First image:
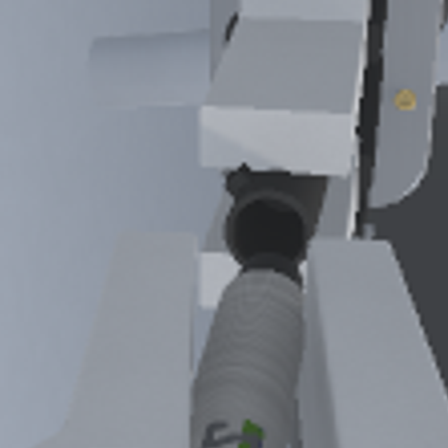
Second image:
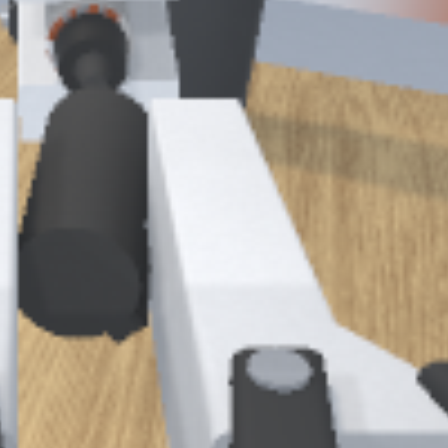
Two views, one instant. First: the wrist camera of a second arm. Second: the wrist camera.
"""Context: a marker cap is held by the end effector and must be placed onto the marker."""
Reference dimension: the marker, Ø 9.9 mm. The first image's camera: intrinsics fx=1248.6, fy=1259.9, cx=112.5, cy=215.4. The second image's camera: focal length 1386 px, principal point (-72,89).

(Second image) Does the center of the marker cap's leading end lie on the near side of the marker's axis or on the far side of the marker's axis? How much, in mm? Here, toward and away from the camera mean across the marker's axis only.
1.9 mm to the far side

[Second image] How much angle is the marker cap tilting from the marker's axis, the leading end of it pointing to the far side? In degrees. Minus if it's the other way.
1

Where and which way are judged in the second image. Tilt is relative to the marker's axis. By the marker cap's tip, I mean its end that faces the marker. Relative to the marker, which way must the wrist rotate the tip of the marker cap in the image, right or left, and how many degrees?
Left, 7 degrees

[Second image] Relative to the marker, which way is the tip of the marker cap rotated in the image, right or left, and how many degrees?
Right, 7 degrees
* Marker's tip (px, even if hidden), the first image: (274,266)
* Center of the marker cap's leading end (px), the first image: (268,233)
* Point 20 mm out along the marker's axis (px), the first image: (288,206)
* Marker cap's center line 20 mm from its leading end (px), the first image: (282,194)
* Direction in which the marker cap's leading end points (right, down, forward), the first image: [-0.23, 0.29, -0.93]
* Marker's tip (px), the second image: (94,85)
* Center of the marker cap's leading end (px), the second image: (99,134)
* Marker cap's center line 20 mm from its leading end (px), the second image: (85,218)
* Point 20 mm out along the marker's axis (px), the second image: (103,160)
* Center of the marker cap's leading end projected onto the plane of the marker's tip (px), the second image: (95,99)
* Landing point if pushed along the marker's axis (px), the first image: (260,264)
